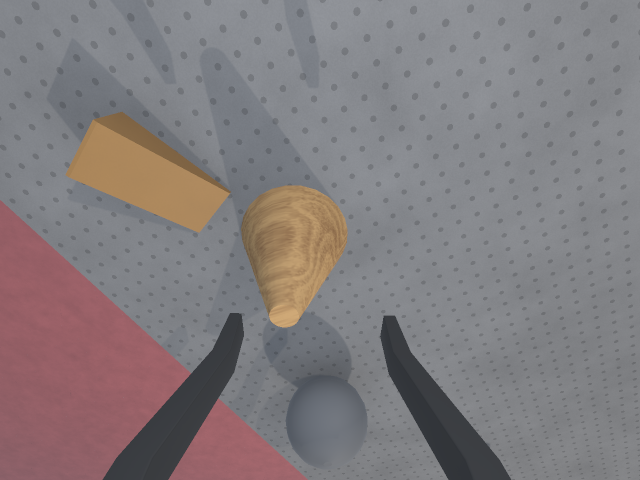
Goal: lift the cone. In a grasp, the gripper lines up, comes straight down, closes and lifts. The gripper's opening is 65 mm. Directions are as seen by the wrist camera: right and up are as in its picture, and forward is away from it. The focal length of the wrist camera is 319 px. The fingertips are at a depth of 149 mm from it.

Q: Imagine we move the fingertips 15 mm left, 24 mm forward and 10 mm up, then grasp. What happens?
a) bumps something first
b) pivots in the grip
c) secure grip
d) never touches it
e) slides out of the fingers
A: c

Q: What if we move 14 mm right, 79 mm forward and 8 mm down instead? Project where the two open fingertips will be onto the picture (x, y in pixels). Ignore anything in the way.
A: (289, 306) and (380, 307)

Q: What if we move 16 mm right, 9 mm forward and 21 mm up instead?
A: (279, 277) and (410, 279)
